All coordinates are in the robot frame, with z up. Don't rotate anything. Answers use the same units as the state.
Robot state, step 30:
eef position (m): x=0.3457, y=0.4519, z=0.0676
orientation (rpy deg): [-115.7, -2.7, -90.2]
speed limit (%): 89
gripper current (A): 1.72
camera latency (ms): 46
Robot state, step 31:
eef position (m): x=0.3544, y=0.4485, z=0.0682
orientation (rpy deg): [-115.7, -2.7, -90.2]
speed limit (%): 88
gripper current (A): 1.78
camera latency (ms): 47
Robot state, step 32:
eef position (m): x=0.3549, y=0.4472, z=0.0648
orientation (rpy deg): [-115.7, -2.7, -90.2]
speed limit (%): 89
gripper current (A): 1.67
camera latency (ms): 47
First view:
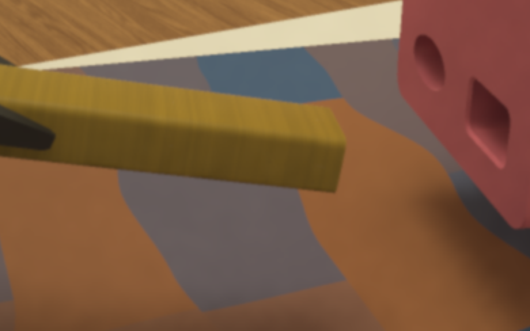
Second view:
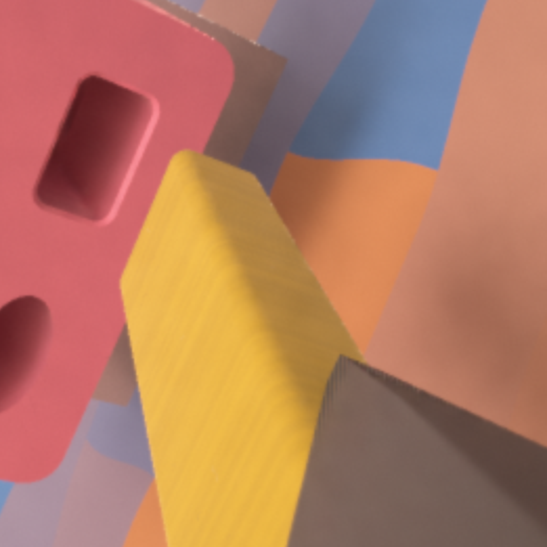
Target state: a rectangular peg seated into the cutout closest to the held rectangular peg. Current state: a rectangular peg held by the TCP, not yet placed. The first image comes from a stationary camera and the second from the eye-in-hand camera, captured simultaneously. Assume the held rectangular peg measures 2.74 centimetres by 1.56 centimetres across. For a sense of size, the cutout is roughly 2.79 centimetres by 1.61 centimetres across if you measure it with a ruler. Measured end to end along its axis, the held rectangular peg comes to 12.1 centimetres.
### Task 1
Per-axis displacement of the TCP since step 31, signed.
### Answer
x=0.0005, y=-0.0013, z=-0.0034

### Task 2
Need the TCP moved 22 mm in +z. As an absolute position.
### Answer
x=0.3549, y=0.4472, z=0.0868
